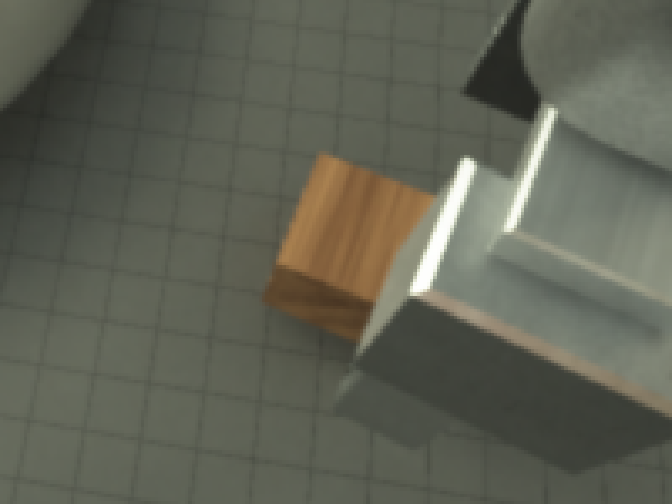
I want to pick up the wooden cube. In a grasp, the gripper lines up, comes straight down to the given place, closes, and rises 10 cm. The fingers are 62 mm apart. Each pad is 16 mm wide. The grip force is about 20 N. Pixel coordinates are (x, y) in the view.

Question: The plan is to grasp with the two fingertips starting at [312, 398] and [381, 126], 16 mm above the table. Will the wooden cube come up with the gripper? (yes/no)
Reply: yes
